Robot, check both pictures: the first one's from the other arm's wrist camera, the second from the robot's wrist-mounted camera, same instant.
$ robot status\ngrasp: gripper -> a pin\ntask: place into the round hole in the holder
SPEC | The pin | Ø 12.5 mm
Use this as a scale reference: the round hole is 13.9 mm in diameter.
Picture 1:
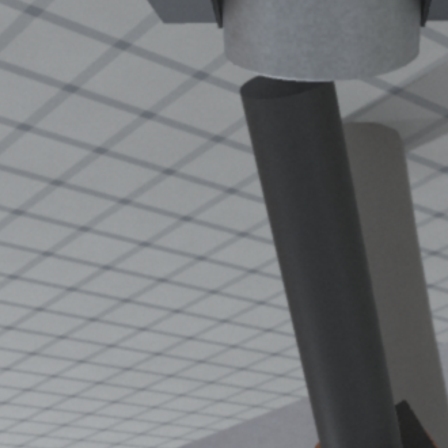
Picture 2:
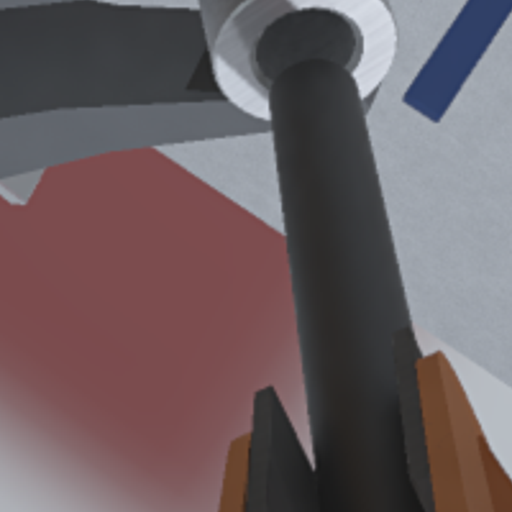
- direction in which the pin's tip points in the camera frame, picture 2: [-0.14, -0.46, 0.88]
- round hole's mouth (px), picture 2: (307, 53)
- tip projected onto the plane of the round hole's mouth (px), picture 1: (285, 58)
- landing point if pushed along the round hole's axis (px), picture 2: (309, 83)
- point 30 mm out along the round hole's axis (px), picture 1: (323, 253)

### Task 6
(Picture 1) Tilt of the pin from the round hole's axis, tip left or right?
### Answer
left

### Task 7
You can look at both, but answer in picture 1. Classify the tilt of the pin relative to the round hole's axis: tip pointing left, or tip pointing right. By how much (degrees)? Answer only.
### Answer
left, 10°
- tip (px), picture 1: (286, 81)
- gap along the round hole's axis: 3.1 mm
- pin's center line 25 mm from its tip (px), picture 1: (320, 248)
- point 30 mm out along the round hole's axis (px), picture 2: (354, 209)
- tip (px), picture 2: (313, 98)
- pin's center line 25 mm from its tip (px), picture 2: (333, 210)

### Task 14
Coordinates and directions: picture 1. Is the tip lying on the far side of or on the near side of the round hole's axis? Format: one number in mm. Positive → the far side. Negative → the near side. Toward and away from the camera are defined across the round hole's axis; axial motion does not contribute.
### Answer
-2.7

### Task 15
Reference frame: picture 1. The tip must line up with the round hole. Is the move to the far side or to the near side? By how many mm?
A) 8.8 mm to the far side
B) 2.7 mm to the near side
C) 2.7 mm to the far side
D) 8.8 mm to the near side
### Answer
C
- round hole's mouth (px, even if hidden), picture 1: (321, 51)

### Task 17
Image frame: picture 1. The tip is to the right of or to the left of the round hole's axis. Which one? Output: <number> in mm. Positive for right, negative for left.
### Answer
-4.8

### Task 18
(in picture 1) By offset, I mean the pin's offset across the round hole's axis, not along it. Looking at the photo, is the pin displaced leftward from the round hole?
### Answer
Yes

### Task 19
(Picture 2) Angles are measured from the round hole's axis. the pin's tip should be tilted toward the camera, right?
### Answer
yes

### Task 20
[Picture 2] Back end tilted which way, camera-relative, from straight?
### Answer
Toward the camera.
